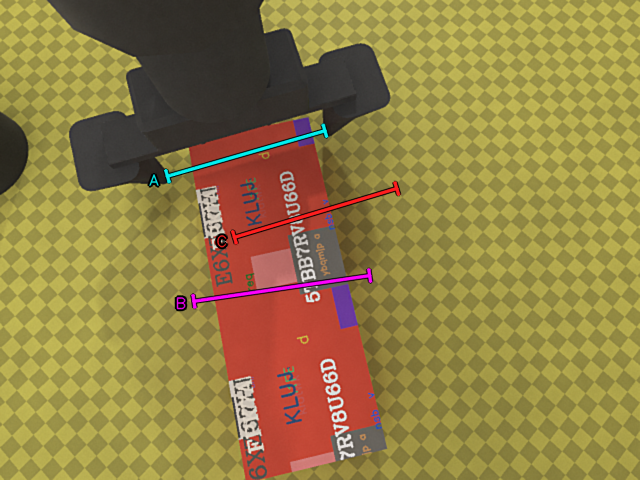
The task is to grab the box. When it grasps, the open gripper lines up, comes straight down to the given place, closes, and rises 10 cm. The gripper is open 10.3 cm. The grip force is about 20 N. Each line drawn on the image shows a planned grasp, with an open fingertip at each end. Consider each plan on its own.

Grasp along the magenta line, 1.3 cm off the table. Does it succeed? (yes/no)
yes

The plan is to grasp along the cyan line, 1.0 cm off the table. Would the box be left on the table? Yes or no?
No
